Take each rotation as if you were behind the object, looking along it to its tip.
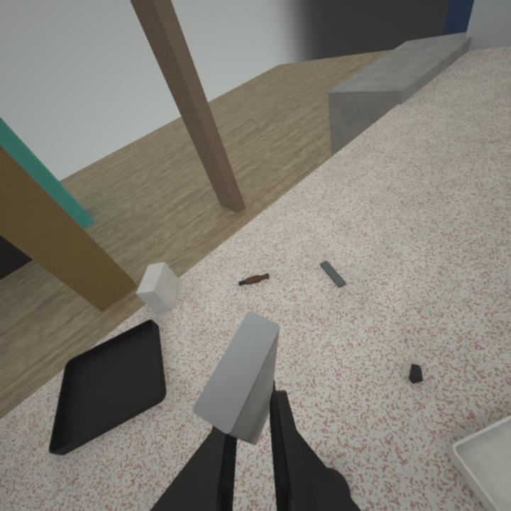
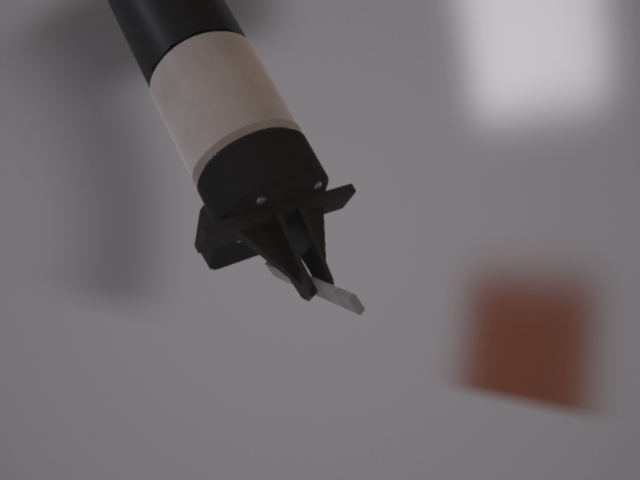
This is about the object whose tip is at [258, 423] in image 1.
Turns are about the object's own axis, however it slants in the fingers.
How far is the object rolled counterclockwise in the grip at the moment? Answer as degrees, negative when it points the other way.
-28
